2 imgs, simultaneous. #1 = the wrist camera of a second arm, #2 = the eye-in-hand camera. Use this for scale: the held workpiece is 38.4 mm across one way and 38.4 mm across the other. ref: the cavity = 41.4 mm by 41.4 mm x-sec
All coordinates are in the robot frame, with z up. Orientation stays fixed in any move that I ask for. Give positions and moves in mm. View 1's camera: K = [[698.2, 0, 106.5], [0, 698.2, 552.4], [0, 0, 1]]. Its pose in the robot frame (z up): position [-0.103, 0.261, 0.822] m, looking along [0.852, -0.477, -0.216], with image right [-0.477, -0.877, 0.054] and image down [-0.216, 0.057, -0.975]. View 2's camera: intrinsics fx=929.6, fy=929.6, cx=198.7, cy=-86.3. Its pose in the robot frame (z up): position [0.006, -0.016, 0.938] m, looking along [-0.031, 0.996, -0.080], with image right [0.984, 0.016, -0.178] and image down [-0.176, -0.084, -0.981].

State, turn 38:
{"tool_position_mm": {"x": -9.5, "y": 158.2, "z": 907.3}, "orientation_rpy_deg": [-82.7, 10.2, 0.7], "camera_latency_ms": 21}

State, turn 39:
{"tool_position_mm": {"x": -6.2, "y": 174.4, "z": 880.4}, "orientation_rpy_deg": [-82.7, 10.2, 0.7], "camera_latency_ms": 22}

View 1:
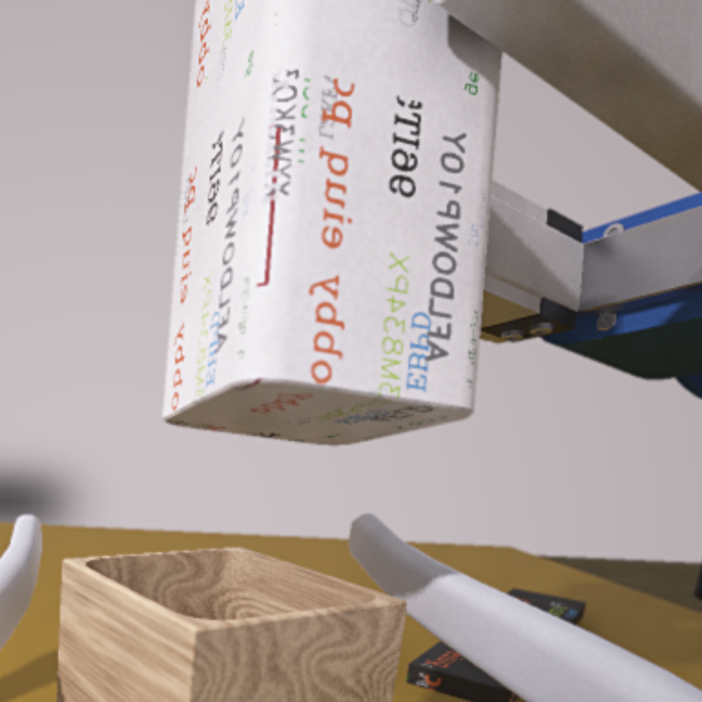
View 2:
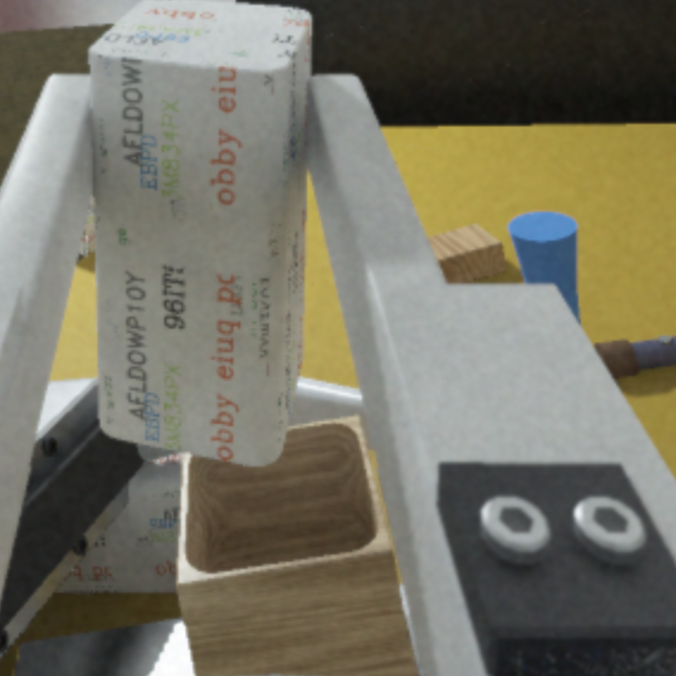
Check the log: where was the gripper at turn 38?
{"x": -9.5, "y": 158.2, "z": 907.3}

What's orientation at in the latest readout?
[-82.7, 10.2, 0.7]
